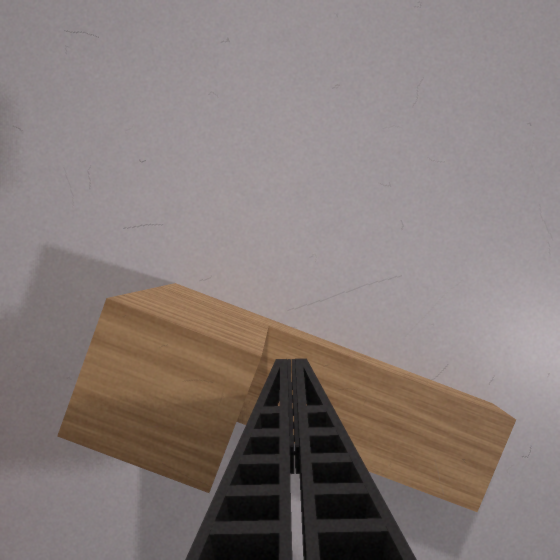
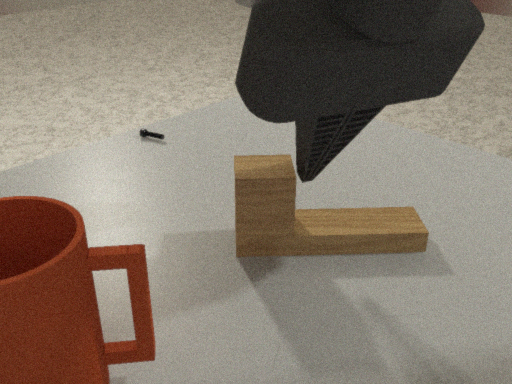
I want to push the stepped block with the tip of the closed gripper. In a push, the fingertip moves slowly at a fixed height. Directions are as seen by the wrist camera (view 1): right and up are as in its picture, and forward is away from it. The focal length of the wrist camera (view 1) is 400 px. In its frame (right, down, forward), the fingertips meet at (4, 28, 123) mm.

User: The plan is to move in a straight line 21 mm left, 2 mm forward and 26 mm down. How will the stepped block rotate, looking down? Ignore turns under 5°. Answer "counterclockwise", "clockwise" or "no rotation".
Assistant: no rotation

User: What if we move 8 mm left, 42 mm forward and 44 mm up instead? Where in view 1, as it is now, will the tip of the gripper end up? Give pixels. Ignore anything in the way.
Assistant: (269, 243)

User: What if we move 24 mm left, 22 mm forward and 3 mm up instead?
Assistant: (224, 350)

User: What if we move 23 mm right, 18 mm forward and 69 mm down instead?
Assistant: (355, 556)
